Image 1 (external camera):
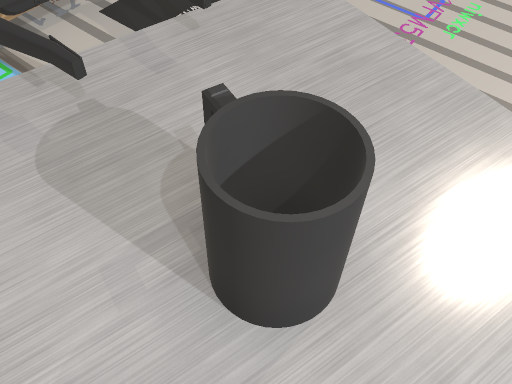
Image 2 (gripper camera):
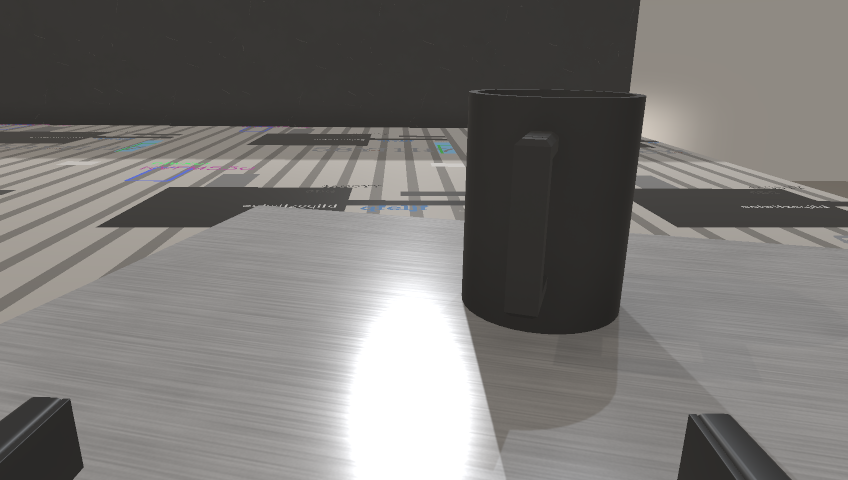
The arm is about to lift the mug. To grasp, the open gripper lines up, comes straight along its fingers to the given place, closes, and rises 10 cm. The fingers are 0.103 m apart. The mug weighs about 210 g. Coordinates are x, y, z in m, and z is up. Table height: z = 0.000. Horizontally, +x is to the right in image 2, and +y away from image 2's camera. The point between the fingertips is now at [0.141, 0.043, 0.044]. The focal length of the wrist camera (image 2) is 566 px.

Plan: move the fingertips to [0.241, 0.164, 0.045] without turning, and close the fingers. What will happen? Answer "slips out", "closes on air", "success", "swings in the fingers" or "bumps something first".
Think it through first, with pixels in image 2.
Open fingertips: [532, 231] and [809, 236]
Their height above the table: 0.045 m
Way in: a finger hits the mug at [543, 230].
Answer: bumps something first

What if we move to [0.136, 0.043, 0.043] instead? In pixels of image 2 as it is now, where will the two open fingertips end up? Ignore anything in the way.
[47, 436] and [648, 452]

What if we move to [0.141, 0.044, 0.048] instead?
[77, 408] and [683, 423]

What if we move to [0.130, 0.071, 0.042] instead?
[103, 359] and [572, 370]

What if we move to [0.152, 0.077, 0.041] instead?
[212, 352] and [662, 362]

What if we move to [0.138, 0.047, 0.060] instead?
[59, 337] and [670, 351]
